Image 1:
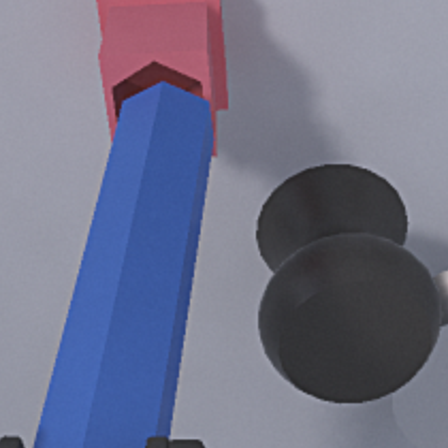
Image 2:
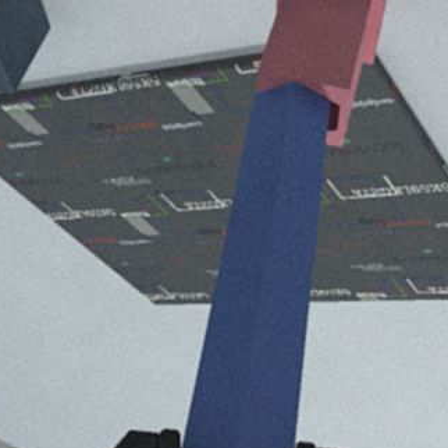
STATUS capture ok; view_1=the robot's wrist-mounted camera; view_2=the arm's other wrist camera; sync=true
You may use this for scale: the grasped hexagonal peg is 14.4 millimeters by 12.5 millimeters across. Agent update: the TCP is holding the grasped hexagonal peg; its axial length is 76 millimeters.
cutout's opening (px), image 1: (159, 108)
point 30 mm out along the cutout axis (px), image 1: (150, 212)
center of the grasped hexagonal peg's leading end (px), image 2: (291, 113)
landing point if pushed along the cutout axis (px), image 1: (169, 115)
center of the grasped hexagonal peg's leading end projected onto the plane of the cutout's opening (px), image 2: (293, 104)
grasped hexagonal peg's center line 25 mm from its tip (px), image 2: (273, 232)
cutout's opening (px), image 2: (301, 110)

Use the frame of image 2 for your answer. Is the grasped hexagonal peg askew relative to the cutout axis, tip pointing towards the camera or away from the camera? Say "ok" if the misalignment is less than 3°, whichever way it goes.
away

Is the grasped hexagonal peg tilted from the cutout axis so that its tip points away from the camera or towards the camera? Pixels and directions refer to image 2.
away
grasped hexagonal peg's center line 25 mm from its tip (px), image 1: (144, 243)

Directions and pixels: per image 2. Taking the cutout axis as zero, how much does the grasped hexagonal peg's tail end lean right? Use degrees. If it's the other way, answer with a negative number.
5

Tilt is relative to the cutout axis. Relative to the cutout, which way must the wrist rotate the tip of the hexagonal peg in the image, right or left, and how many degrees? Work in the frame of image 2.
Right, 5 degrees
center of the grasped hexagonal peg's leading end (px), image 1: (169, 120)
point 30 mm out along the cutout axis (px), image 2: (254, 277)

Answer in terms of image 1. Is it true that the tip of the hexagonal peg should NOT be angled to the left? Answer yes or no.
no
